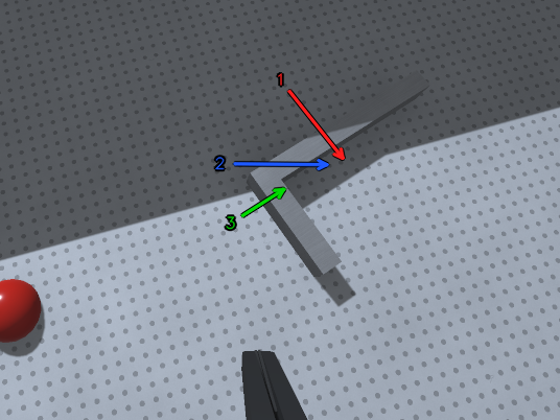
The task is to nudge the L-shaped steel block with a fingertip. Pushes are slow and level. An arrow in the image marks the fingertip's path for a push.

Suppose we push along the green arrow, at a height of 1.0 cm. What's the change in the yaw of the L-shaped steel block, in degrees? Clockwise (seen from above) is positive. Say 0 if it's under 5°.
0
